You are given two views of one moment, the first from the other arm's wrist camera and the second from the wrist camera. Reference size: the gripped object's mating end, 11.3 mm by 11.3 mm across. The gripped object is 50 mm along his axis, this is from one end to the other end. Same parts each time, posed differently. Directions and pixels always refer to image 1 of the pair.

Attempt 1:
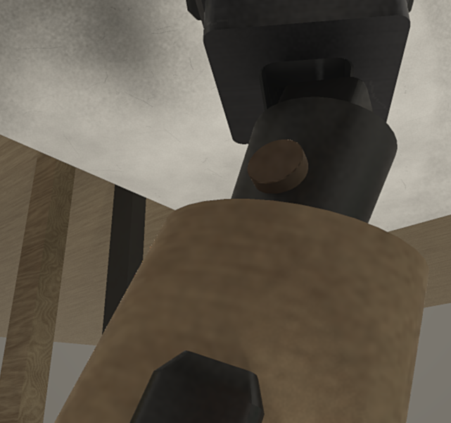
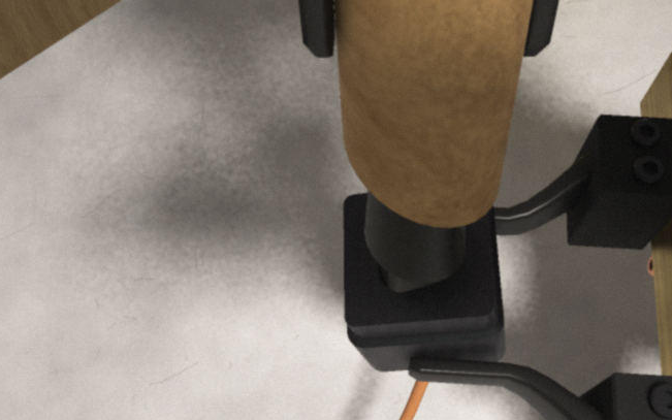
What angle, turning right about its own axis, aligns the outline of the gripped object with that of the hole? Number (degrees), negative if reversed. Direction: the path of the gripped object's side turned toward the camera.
18

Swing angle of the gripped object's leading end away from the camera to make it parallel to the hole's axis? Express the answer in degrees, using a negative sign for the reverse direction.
-12
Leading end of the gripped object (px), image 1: (332, 112)
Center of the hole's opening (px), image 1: (306, 92)
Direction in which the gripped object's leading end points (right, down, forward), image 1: [0.32, -0.79, 0.52]

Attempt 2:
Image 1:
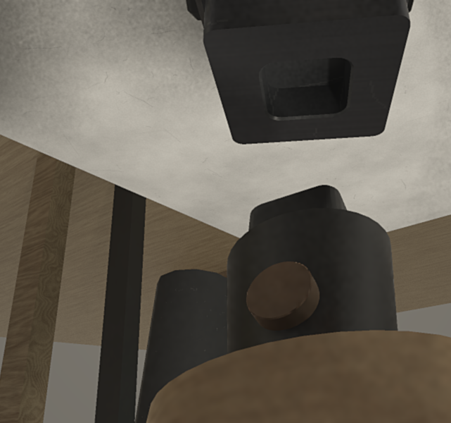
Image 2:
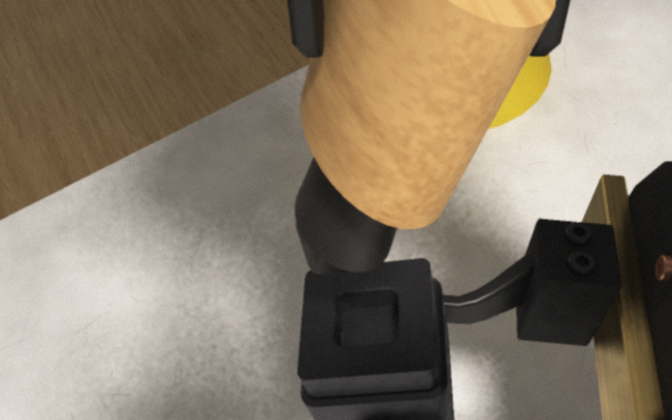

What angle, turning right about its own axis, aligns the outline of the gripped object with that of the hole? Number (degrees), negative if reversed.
19

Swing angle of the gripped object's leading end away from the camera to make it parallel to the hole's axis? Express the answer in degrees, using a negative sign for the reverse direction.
-26
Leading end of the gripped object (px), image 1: (305, 226)
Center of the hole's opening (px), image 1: (306, 92)
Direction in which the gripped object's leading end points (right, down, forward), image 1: [0.03, -0.64, 0.77]

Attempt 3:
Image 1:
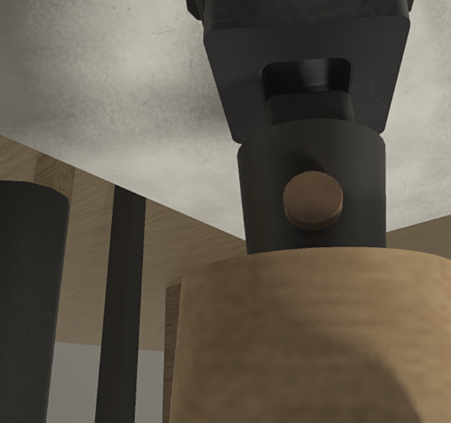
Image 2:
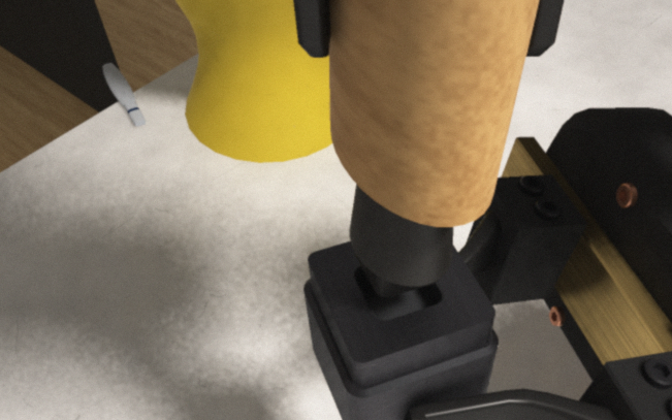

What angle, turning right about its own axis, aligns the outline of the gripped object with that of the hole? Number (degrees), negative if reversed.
1

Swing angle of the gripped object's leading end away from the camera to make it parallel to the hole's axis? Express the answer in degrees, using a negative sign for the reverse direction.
-3
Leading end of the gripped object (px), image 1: (308, 120)
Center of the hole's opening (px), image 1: (306, 92)
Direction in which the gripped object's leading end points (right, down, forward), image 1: [-0.01, -0.89, 0.46]

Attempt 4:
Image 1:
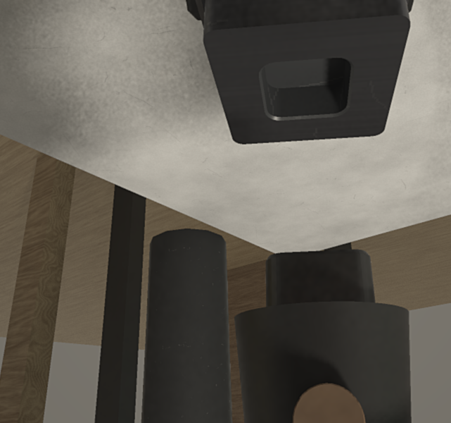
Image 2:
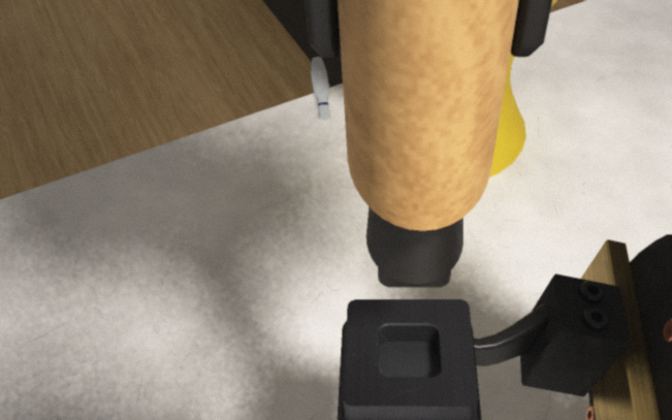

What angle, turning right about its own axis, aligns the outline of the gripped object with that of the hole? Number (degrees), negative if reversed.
0

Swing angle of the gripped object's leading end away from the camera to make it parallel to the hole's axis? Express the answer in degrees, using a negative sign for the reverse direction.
0
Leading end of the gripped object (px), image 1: (317, 265)
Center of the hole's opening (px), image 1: (306, 92)
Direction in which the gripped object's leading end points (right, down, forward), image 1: [-0.02, -0.91, 0.41]

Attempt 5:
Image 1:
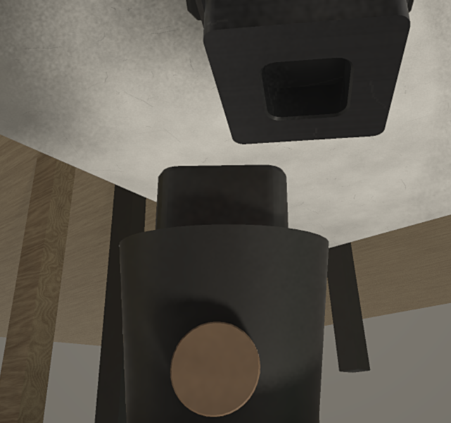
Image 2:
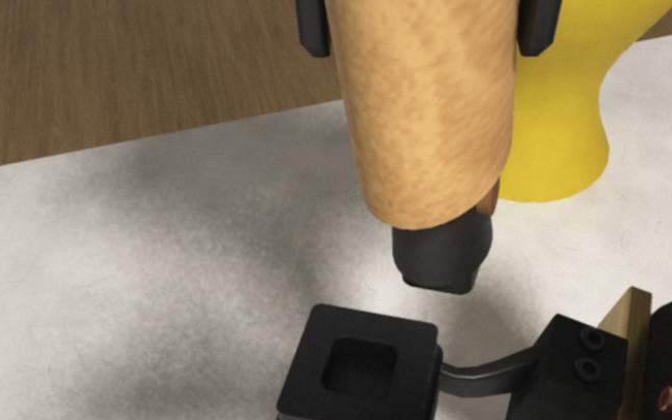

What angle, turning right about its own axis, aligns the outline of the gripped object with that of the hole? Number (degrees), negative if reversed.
-6

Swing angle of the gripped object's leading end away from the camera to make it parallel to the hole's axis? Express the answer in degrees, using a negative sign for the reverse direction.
7
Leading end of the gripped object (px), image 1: (226, 187)
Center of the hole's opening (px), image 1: (306, 92)
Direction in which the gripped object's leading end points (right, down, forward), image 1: [-0.02, -0.95, 0.30]

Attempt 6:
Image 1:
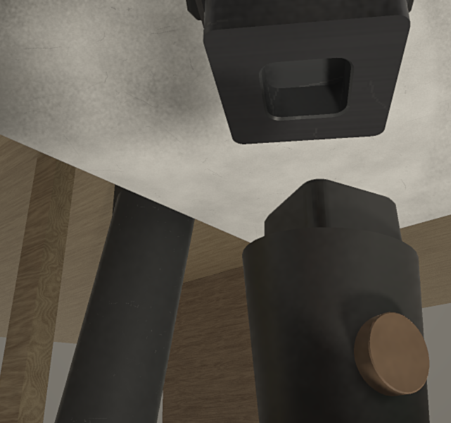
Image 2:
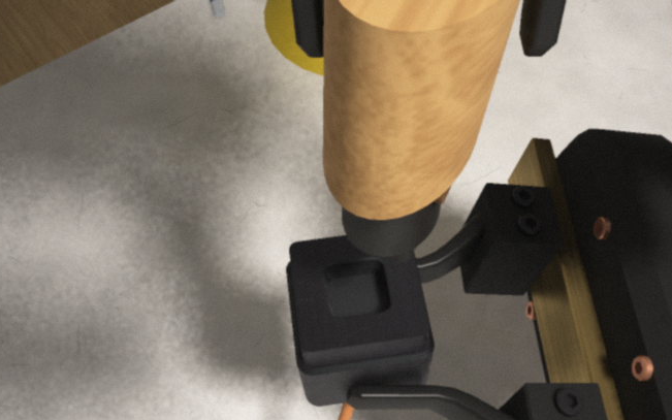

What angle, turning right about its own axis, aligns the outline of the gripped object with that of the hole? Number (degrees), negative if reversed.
-33

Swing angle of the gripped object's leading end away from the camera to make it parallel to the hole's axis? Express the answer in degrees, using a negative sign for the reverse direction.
-4
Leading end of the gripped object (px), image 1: (327, 211)
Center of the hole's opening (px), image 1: (306, 92)
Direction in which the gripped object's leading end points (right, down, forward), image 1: [-0.02, -0.88, 0.48]
